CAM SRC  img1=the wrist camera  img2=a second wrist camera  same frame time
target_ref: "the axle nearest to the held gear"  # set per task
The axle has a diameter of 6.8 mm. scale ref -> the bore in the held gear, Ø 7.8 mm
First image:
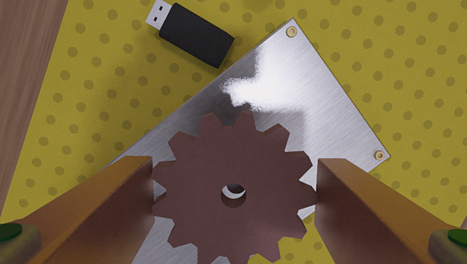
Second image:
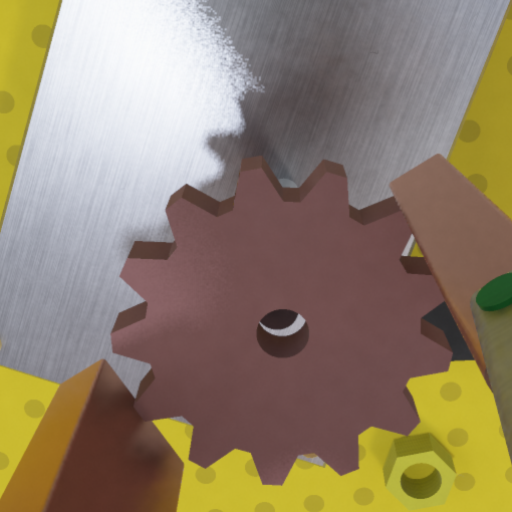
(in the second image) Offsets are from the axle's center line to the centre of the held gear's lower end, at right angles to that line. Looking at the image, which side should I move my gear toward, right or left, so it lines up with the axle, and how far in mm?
Left, 0.8 mm
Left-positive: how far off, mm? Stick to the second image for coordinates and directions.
-0.8 mm
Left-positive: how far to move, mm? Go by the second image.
0.8 mm
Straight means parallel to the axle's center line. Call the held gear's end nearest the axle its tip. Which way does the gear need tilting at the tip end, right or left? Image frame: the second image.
Right
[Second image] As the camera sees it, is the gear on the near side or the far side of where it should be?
the near side
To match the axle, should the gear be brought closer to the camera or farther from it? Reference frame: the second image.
Farther
